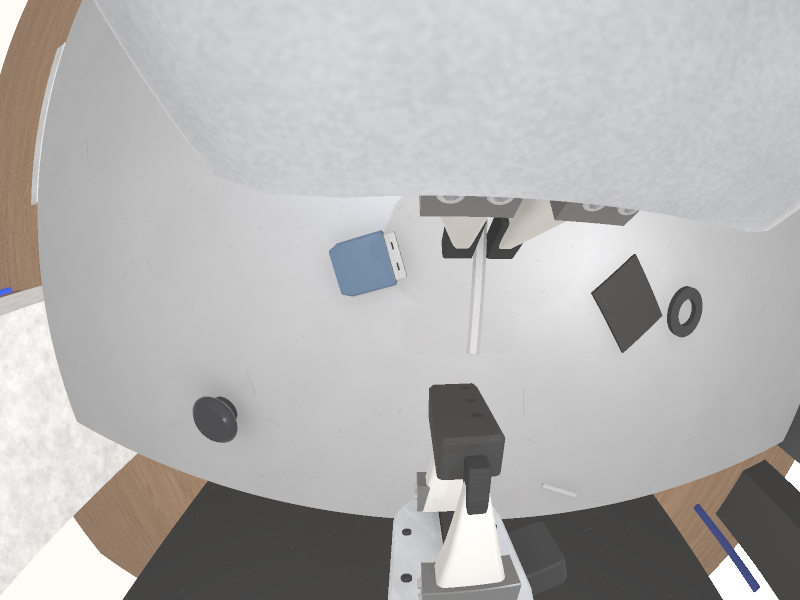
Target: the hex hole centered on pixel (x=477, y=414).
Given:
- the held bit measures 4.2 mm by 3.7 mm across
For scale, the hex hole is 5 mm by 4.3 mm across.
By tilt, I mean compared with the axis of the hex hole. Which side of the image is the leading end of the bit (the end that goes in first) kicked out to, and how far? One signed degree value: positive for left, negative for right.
3°
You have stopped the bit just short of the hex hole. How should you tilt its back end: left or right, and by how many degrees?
Left, 3°
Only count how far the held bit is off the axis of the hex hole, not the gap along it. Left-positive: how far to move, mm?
-3 mm
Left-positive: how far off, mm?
3 mm
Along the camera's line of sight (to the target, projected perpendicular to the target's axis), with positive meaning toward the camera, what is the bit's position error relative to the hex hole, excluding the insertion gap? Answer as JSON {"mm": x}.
{"mm": 6}
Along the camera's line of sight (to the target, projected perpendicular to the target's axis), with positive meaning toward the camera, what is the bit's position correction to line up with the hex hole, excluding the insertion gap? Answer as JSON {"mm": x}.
{"mm": -6}
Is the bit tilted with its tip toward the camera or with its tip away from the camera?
It's tilted 5° with its tip toward the camera.
